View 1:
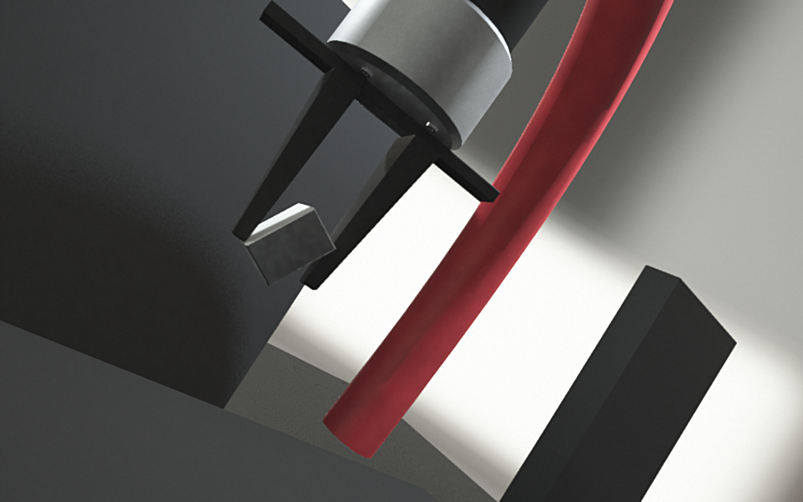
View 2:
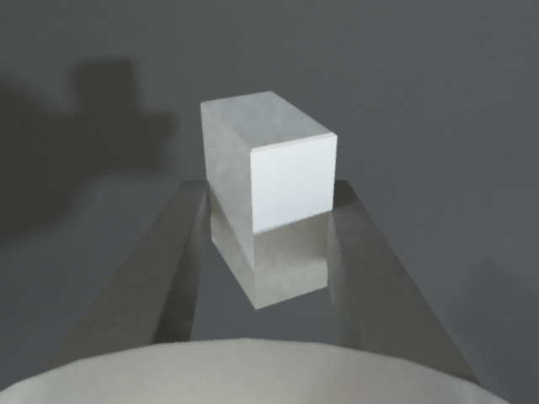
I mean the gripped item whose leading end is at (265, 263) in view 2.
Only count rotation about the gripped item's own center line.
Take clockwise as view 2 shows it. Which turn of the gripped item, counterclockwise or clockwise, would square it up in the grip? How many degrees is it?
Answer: clockwise, 25 degrees

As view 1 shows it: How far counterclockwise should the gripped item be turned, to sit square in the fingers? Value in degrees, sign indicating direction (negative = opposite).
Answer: 25

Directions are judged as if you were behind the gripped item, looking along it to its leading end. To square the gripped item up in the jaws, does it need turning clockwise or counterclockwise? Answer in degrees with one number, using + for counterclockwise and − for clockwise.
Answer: -25

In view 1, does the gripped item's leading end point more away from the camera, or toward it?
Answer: toward

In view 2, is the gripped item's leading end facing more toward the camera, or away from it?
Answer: away
